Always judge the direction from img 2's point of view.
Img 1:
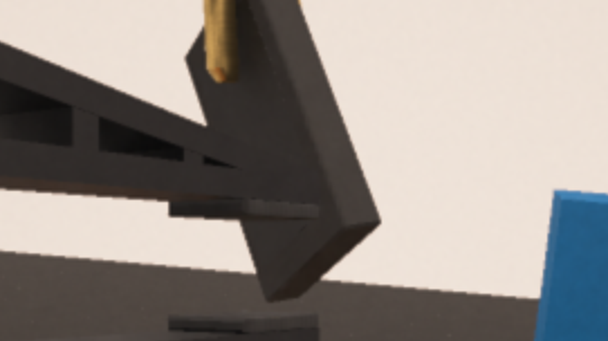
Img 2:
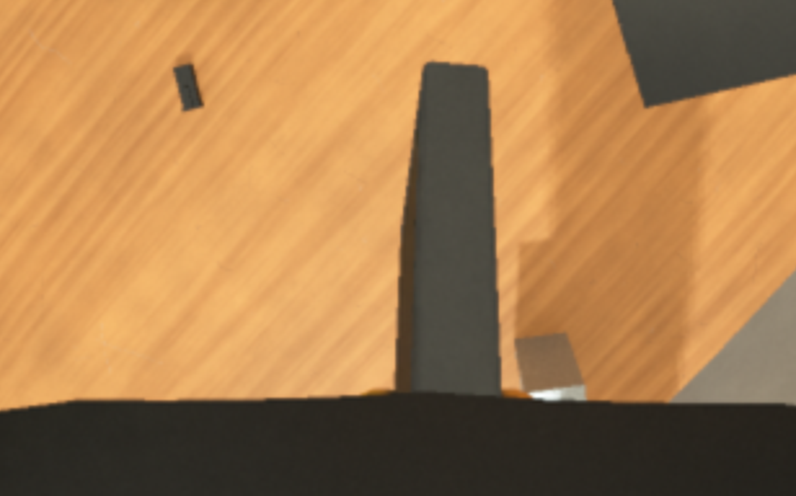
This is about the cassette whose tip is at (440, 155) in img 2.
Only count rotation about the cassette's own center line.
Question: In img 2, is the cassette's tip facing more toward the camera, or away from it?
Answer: away

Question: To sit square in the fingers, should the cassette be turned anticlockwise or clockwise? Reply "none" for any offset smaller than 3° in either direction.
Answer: anticlockwise
